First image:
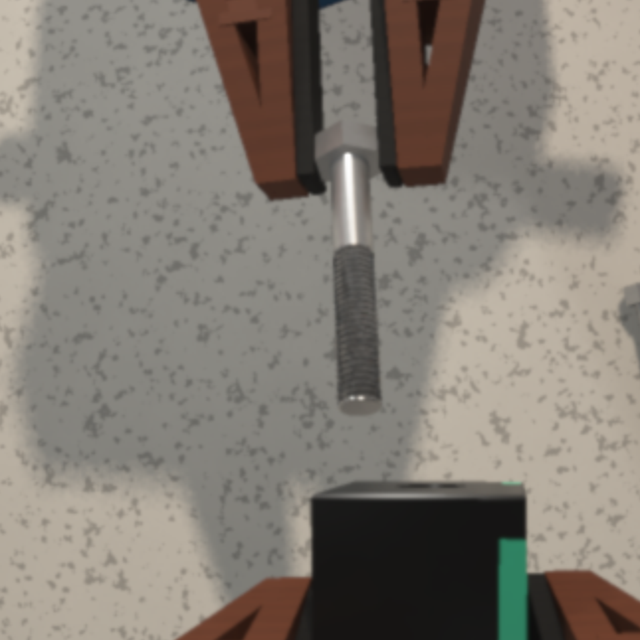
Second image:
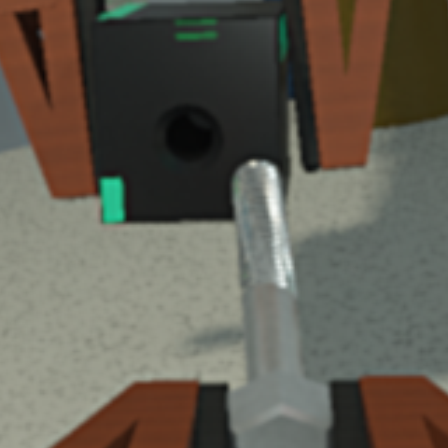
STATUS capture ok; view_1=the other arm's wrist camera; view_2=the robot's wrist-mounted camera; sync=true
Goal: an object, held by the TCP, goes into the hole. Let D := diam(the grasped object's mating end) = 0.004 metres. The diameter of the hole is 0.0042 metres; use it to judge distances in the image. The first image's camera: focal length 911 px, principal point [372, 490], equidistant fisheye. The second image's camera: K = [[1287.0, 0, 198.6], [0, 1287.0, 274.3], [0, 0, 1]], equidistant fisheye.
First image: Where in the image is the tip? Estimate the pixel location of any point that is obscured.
[360, 408]
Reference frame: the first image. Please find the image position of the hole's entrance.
[430, 486]
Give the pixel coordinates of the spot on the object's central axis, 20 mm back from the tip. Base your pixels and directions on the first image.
[351, 218]
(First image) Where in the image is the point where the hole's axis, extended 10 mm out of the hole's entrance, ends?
[429, 366]
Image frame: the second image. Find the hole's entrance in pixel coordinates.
[187, 139]
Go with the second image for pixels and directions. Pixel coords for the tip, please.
[257, 181]
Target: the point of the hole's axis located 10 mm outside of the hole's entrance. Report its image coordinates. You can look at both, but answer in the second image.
[173, 162]
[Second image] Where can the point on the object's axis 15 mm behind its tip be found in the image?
[268, 297]
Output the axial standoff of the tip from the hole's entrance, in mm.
6.6
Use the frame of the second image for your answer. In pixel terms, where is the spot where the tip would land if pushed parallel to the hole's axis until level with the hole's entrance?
[262, 165]
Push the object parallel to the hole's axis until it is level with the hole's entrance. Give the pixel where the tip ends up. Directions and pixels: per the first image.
[360, 484]
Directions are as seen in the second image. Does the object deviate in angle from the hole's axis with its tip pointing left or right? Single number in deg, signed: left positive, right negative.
+6.1
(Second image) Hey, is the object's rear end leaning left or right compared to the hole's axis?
Right
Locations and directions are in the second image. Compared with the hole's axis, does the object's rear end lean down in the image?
Yes
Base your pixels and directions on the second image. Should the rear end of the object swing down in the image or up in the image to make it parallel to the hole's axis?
Up
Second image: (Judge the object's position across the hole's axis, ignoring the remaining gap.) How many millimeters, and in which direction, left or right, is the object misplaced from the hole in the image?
6.3 mm, right
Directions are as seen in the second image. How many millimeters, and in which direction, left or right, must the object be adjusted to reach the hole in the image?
6.3 mm, left
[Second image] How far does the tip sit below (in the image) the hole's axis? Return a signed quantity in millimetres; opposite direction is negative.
+2.1
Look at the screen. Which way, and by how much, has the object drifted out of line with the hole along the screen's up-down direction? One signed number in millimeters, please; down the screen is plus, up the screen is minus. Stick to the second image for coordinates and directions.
+2.1 mm
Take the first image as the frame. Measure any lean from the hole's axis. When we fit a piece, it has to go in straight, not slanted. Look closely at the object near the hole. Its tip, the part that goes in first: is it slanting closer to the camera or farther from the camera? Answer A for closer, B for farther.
A
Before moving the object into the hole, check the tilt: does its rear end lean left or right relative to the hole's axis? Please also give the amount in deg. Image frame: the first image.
2.7 degrees left
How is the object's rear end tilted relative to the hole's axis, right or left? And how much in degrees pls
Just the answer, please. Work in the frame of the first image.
2.7 degrees left
